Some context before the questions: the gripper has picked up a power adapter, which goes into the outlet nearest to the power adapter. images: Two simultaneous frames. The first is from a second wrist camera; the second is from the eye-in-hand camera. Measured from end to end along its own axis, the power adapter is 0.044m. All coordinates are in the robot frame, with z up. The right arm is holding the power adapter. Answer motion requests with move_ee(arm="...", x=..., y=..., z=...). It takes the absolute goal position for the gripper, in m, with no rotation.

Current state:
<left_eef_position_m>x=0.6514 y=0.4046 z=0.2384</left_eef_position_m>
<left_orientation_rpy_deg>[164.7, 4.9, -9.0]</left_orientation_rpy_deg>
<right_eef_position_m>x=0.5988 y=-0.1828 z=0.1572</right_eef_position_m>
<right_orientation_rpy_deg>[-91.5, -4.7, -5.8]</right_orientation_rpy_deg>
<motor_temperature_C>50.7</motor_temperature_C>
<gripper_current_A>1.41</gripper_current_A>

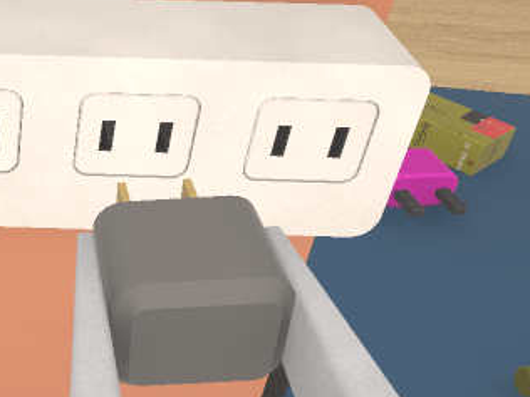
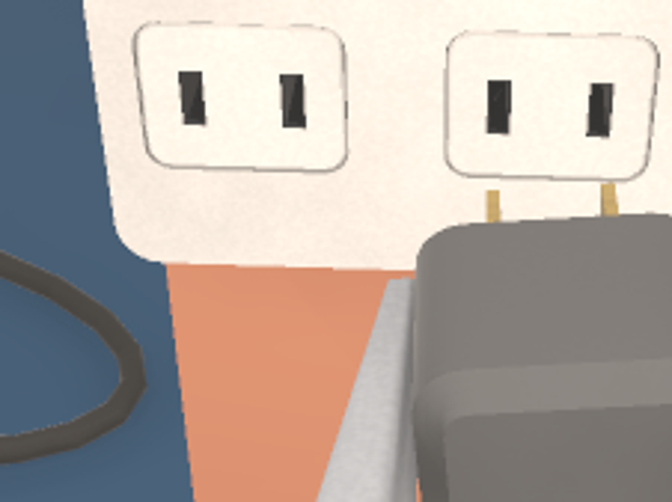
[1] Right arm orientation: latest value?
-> [-91.5, -4.7, -5.8]
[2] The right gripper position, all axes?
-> x=0.5988 y=-0.1828 z=0.1572
